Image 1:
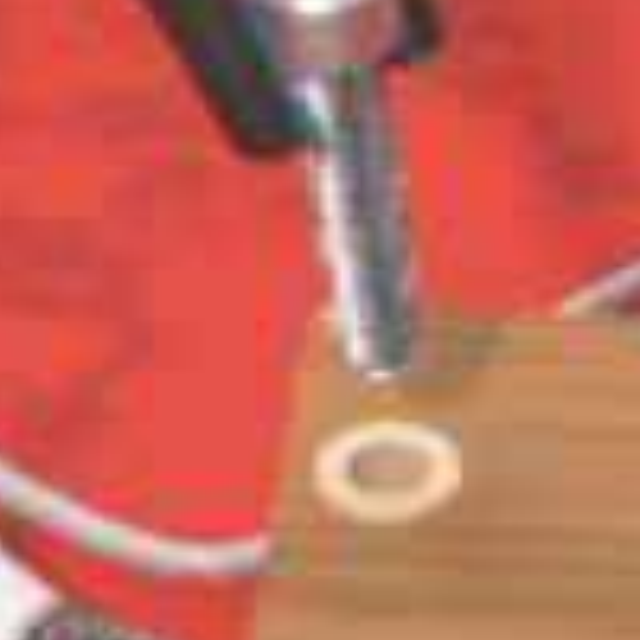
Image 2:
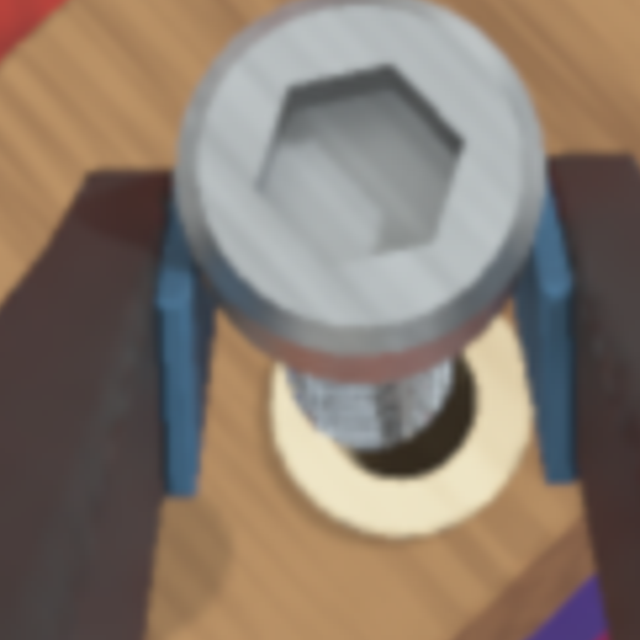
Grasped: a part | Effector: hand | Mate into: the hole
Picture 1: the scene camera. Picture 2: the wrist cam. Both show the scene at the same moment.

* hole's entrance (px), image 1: (388, 467)
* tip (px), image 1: (382, 352)
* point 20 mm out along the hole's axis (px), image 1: (384, 355)
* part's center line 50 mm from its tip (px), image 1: (337, 71)
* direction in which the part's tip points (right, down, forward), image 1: [0.05, 0.65, 0.76]
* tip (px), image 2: (366, 366)
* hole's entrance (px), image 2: (399, 400)
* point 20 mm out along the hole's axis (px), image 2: (365, 365)
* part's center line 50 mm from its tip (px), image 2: (362, 234)
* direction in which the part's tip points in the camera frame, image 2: [0.00, 0.28, 0.96]
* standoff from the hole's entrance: 20 mm
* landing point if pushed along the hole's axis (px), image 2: (401, 401)
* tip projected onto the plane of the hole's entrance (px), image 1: (386, 467)

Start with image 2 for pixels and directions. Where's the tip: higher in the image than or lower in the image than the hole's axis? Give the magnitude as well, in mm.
0 mm

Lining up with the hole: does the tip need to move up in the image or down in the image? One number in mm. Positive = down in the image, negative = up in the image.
0

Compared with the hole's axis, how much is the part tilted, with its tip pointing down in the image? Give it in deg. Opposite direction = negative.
1

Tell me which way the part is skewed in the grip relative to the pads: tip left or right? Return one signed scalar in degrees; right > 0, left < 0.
0

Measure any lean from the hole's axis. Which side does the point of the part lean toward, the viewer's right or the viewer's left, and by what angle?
The viewer's left, 7°

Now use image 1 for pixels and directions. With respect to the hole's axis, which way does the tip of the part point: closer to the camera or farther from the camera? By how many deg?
farther, 5 deg

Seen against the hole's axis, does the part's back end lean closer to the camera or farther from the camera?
closer
